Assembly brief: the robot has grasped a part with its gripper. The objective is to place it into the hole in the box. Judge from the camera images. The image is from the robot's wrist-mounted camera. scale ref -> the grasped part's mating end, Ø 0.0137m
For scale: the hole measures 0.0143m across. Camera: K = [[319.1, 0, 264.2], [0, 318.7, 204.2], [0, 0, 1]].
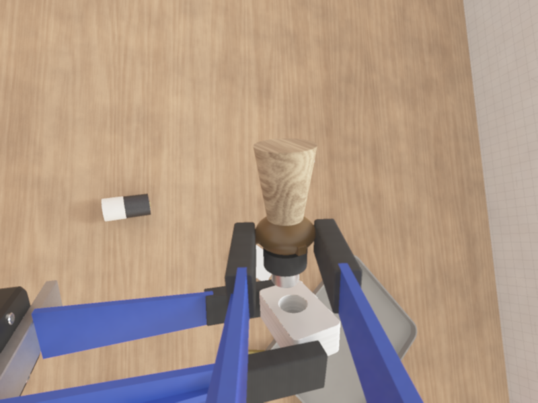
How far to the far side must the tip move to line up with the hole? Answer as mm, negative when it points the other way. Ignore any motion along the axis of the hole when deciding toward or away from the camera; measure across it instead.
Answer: -4.1
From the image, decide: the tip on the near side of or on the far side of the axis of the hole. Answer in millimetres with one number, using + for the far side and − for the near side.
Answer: 4.1
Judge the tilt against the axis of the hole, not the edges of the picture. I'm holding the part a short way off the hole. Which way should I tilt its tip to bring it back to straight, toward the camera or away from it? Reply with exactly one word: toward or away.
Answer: toward
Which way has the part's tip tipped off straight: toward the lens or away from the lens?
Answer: Away from the lens, by 3°.
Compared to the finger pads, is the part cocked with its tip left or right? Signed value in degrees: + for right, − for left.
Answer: -1
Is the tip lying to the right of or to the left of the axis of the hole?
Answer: Left
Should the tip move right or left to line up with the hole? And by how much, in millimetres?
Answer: 3.8 mm right
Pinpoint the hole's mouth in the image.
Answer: (293, 303)
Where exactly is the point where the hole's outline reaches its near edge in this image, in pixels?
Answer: (293, 312)
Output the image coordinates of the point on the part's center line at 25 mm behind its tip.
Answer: (285, 236)
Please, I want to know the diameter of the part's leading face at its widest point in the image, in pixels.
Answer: 26
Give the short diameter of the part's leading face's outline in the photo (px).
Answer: 16
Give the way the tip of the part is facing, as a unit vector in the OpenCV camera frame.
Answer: [0.03, 0.92, 0.40]
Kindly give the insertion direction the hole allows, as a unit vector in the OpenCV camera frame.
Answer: [0.04, 0.94, 0.35]
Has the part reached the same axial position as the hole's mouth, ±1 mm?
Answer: No
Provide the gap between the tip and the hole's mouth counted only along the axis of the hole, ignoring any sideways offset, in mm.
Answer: 11.2
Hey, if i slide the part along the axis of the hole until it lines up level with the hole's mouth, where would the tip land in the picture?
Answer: (285, 298)
